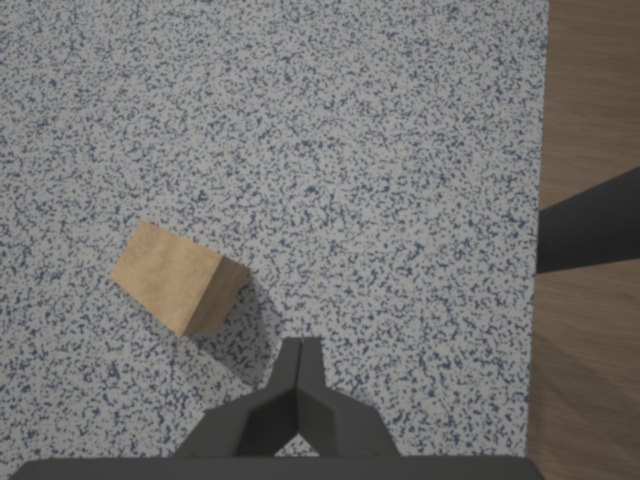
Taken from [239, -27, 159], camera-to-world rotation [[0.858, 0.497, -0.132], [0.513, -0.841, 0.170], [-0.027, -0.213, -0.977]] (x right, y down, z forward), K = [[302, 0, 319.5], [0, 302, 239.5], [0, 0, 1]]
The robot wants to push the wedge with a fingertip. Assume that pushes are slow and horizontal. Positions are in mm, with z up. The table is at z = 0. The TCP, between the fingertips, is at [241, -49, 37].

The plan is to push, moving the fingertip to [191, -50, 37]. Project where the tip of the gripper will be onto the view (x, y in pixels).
[196, 294]

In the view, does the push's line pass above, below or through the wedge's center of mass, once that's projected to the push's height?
Through it

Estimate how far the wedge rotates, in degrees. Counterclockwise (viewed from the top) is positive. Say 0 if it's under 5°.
0

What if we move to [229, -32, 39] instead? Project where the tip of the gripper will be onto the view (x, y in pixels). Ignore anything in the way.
[299, 305]

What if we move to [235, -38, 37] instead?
[304, 326]

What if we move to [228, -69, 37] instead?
[245, 390]
